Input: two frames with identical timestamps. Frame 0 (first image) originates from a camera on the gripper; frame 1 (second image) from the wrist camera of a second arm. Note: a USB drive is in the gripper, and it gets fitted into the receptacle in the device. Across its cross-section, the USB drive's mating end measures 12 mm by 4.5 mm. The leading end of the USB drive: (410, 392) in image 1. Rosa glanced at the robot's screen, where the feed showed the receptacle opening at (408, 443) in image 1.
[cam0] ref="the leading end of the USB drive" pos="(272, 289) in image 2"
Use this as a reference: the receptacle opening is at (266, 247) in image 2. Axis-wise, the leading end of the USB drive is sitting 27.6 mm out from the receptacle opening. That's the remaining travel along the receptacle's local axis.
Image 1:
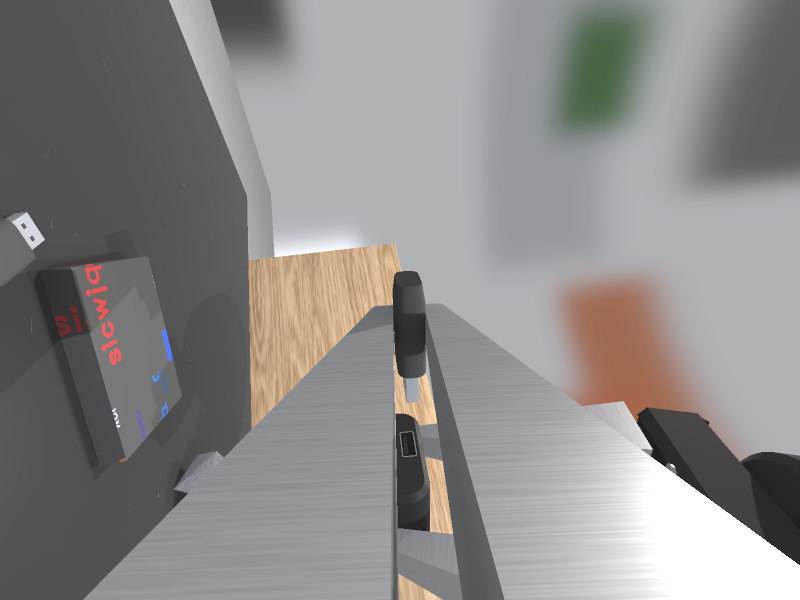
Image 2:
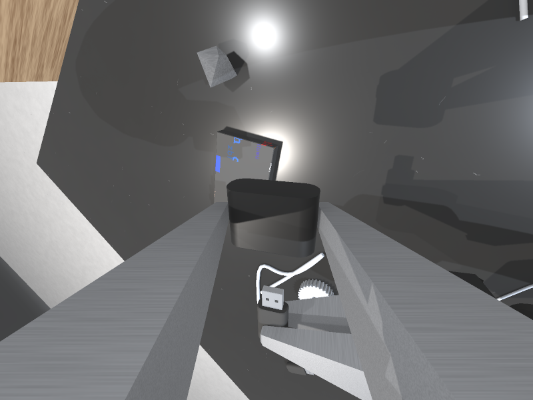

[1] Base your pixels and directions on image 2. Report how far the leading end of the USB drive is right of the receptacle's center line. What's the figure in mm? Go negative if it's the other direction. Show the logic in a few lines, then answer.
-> Tip at (272, 289), receptacle at (266, 247)
Gap along the axis ≈ 27.6 mm
Pushed straight in, it lands at (272, 250)
Its miss has a component of 6.3 px right
Scale that way ≈ 1.9 px/mm
Offset = 6.3 / 1.9 = 3.3 mm
Answer: 3.3
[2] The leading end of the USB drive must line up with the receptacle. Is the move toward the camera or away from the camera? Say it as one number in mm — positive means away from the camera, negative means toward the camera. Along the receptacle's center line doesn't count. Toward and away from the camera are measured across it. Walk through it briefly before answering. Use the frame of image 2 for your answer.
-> Image 2: tip at (272, 289), receptacle at (266, 247)
Image 1: tip at (410, 392), receptacle at (408, 443)
Let g be the gap along the axis, d the offset away from image 2's camera, and s the offset to the right in image 2
s ≈ 3.3 mm
In image 2 it looks 23.6 mm out along the axis: 0.8 g - 0.59 d + 0.01 s = 23.6
In image 1 it looks 1.6 mm across the axis (right is positive): -0.98 d - 0.18 s = 1.6
Solving: g = 27.8 mm, d = -2.2 mm
Answer: 2.2
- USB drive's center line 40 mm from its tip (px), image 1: (408, 289)
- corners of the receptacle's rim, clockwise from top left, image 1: (400, 432), (412, 431), (416, 455), (403, 456)
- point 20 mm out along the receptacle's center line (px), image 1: (406, 402)
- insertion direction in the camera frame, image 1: [0.04, 0.93, 0.37]
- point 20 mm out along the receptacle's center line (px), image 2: (266, 276)
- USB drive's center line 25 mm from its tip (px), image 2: (272, 320)
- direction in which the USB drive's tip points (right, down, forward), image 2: [-0.01, -0.91, -0.41]
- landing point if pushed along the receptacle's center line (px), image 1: (412, 450)
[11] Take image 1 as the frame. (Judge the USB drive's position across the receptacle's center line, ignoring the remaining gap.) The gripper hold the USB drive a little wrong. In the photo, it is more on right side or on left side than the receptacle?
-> Right side
